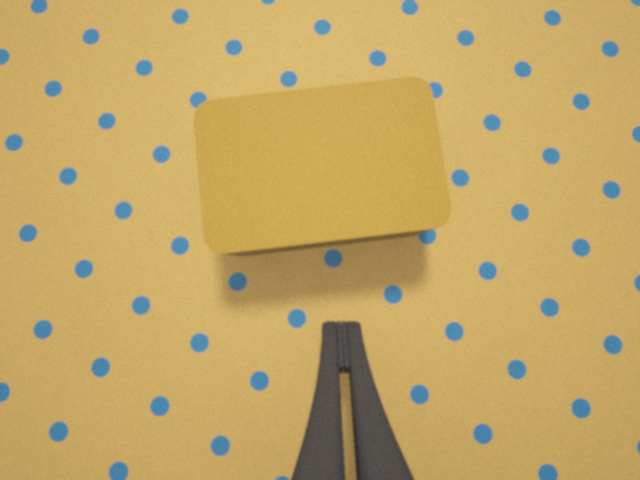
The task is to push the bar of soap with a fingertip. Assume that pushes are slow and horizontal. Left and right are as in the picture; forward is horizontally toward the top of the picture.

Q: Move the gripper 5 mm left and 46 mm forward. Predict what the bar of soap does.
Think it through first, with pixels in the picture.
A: The push goes from (341, 324) to (327, 217).
In the picture, it goes mostly up.
The center of mass is at (320, 173). Projected to the push's height, it's at (320, 178).
The push's line passes through the center of mass.
Pushing up, through the center of mass, slides it with almost no turn.
Answer: It slides along with almost no turn.
